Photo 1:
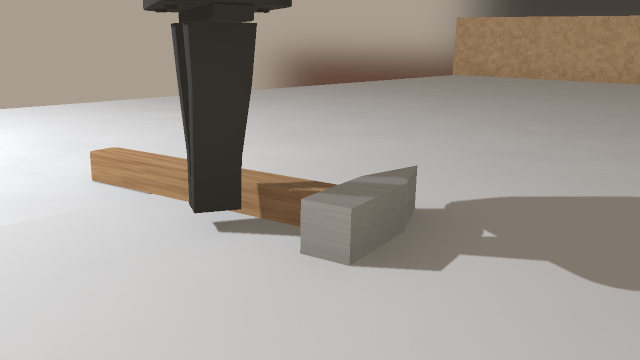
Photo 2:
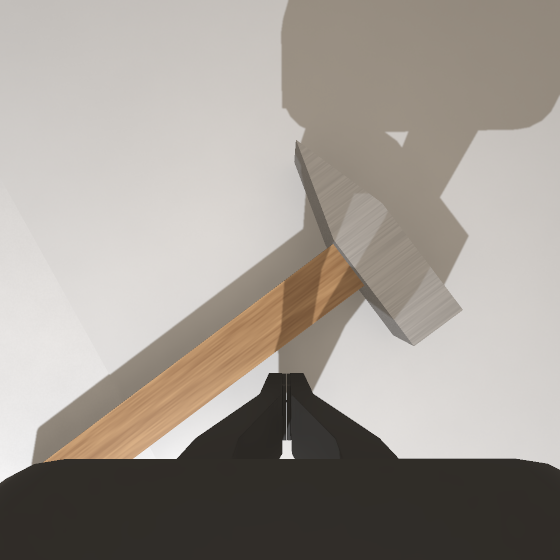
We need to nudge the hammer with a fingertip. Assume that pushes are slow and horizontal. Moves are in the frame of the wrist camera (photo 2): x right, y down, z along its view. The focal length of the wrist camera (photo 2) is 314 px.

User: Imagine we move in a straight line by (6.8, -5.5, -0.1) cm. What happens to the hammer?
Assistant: It slides, and turns counterclockwise by about 50° (seen from above).
